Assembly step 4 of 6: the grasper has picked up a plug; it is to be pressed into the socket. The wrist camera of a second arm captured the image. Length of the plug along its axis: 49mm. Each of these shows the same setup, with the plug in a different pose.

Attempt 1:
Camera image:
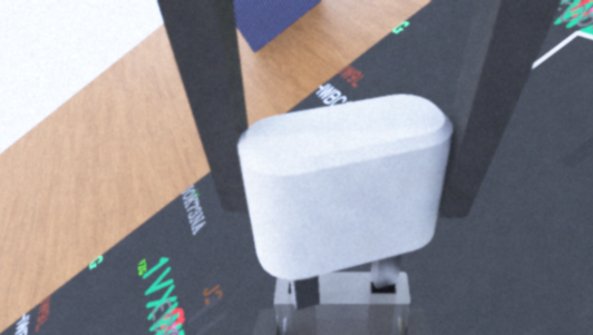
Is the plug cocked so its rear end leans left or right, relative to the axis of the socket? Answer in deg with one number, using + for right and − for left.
0
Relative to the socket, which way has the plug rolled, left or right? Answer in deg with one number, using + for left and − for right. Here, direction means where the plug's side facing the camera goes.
-20
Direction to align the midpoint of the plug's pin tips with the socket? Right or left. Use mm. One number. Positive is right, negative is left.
-1.1
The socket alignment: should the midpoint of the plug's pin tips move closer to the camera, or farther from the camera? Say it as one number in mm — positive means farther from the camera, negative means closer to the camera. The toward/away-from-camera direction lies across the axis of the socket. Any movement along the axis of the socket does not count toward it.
+1.7
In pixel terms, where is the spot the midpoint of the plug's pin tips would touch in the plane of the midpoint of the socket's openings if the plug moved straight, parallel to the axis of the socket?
(346, 292)

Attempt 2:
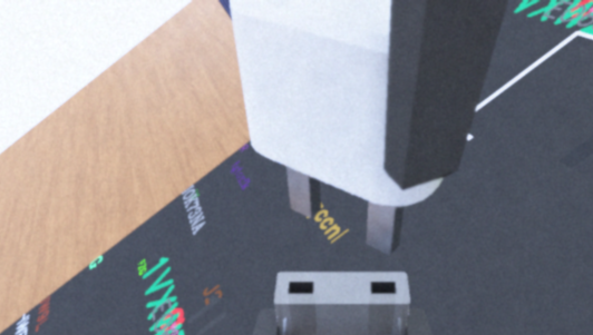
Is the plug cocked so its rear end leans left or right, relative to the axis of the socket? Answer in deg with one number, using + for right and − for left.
0
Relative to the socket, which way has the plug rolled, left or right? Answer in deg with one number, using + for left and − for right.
+35
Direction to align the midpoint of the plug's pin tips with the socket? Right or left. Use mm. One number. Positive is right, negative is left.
-0.2
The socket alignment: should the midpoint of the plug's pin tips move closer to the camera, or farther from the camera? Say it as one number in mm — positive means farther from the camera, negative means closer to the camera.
+0.1
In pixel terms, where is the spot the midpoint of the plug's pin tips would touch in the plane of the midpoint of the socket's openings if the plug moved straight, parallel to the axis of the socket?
(342, 287)

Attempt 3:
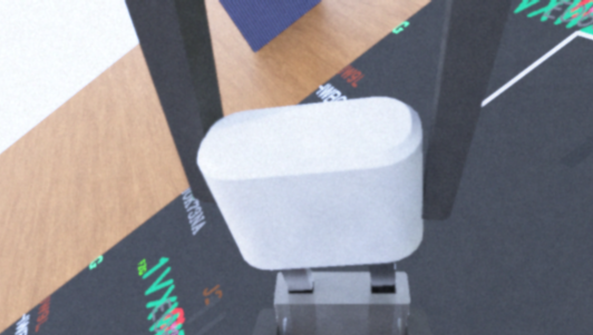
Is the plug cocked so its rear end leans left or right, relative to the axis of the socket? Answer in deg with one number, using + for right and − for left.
-8
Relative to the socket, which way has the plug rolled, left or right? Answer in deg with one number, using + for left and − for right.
+2
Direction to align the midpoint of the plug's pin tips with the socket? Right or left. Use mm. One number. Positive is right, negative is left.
0.0
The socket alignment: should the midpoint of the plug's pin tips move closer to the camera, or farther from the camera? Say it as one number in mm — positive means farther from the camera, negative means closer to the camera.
0.0
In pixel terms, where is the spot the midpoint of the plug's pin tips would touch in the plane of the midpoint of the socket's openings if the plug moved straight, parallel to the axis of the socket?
(342, 287)

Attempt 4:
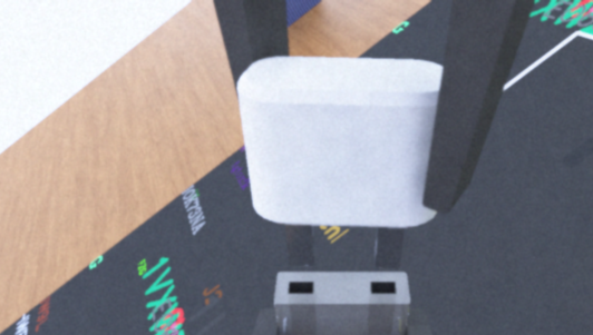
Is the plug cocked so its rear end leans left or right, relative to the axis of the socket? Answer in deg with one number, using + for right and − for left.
+1
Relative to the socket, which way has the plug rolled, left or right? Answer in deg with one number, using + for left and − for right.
+2
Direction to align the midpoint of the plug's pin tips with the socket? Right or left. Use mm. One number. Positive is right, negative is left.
-0.5
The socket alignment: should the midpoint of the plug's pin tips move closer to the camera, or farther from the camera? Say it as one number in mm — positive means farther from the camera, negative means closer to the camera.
-2.1
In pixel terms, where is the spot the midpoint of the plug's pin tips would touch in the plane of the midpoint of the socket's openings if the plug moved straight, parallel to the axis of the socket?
(344, 281)

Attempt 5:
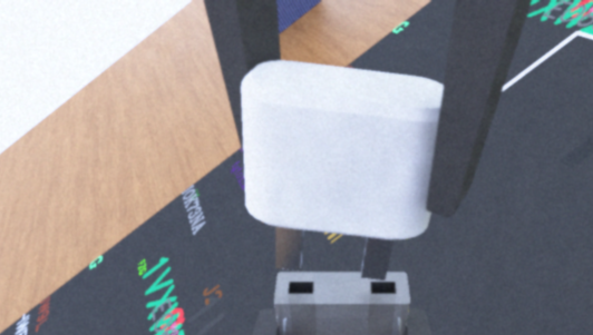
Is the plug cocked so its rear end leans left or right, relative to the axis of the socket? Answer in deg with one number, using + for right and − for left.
+6
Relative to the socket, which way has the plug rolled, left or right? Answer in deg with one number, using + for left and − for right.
+4
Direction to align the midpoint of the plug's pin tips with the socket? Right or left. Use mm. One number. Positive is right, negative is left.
+2.9
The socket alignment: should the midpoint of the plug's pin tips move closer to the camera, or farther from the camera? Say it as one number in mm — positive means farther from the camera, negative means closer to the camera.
-0.9
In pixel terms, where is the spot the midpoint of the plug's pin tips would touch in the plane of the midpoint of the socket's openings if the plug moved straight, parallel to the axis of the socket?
(331, 285)
